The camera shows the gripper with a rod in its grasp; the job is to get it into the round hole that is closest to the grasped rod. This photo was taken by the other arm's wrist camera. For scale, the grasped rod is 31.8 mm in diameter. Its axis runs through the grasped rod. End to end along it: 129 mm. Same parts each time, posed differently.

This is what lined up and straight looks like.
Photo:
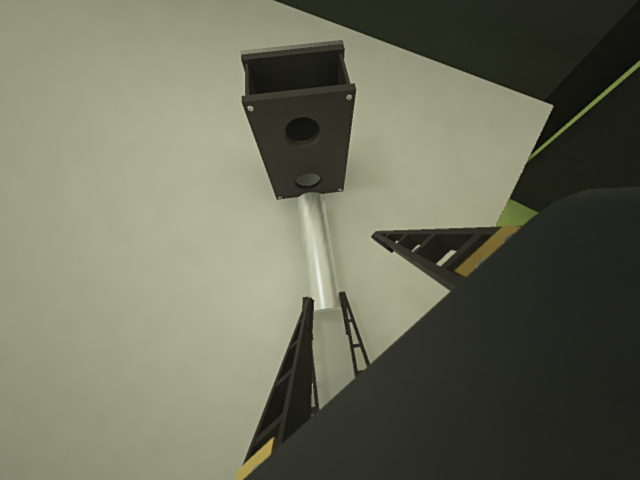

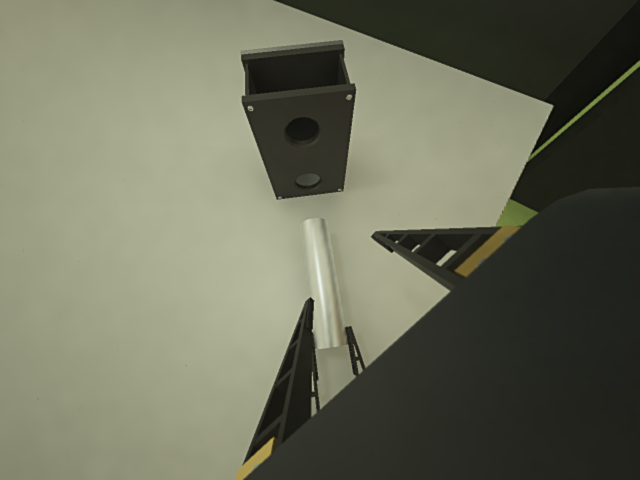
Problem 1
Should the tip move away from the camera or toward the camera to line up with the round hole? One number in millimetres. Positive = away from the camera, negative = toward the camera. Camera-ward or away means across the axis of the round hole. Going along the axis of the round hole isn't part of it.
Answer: 0
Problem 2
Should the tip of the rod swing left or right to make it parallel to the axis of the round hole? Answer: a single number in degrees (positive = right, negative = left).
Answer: 0
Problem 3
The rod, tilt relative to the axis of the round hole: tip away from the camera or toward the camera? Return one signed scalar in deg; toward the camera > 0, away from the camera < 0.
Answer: 0

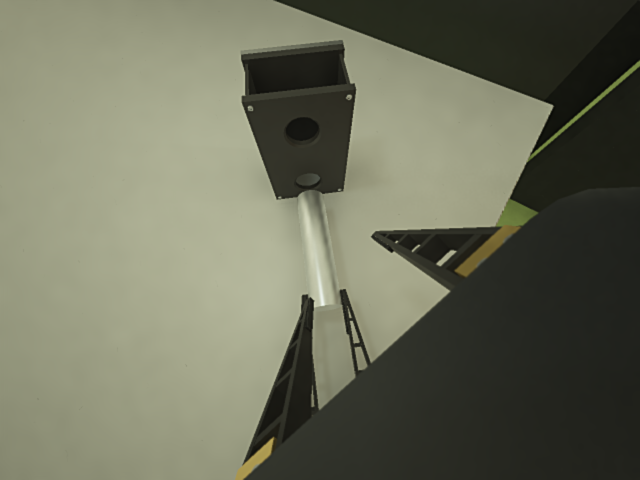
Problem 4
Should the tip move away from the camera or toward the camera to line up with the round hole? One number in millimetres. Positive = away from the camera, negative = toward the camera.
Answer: +2
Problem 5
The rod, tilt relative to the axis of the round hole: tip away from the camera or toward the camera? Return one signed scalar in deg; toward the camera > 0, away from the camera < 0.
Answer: -4

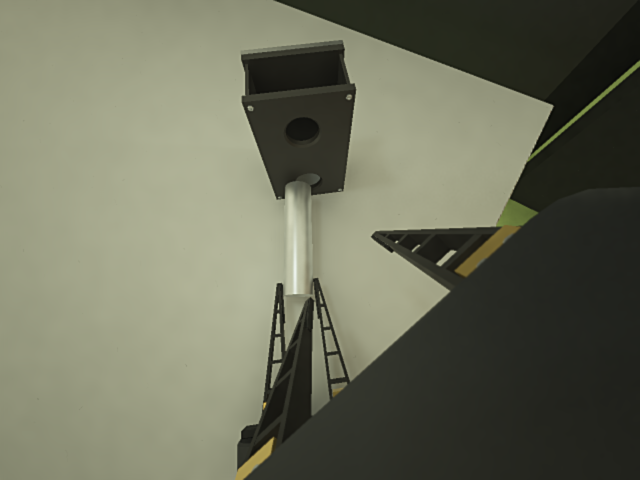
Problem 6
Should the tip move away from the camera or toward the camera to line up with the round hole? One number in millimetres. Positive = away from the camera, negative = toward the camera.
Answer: +1
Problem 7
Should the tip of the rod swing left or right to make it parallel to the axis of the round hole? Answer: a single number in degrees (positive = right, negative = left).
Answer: -6
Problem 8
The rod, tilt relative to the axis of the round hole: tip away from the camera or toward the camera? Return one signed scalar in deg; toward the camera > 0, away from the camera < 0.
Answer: +3

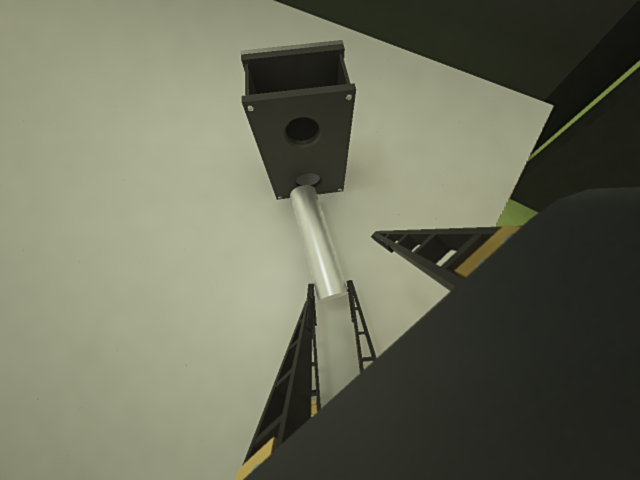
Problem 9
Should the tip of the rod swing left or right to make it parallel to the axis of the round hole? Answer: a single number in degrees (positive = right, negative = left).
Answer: +8
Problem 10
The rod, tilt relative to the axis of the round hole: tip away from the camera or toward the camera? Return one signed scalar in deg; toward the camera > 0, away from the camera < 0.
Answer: 0

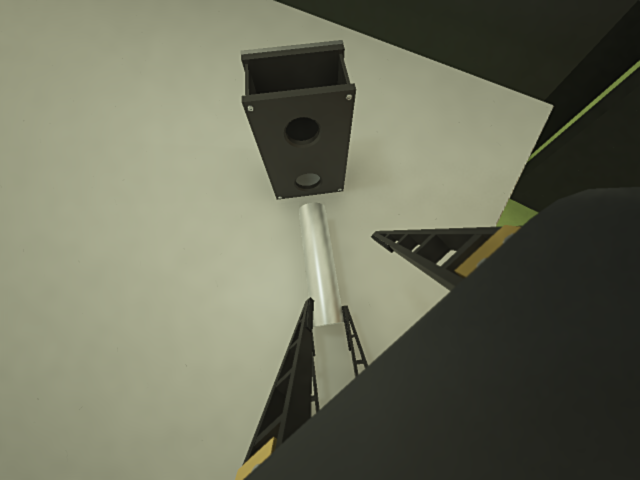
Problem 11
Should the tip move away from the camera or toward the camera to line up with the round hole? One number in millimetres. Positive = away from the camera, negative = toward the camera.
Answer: 0
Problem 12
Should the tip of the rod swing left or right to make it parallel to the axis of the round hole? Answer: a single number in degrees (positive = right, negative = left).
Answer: 0
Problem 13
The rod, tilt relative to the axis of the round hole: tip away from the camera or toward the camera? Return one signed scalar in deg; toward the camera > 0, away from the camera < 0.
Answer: 0

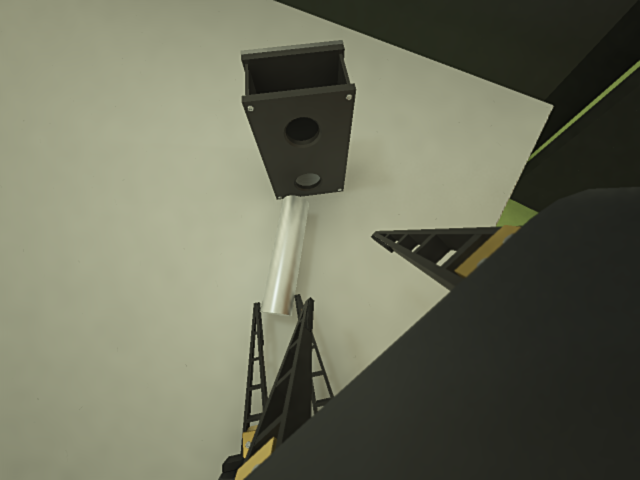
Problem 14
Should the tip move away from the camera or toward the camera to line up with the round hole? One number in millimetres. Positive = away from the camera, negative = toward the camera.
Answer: -1
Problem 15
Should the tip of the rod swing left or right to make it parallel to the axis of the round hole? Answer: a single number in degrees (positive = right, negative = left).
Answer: -14
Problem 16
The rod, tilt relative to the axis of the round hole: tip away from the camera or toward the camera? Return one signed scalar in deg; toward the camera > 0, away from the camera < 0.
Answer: +1

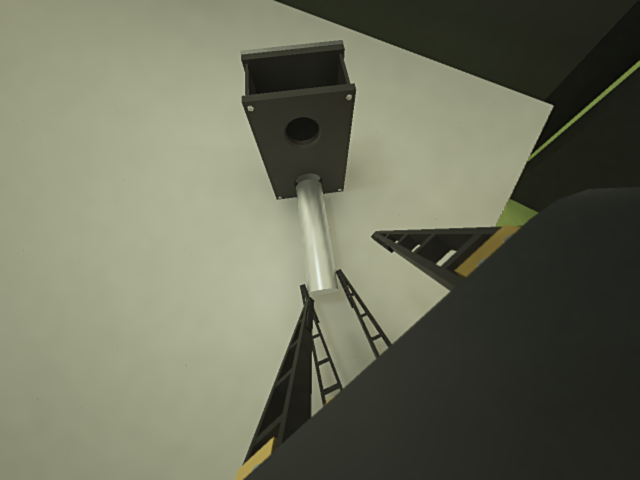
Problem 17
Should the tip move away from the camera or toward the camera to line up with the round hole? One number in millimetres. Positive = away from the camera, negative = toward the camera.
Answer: 0
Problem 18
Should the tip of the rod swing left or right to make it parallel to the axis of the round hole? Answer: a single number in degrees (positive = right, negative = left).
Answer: 0
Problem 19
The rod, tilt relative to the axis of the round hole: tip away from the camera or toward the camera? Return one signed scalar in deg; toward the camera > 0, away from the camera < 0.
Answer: 0
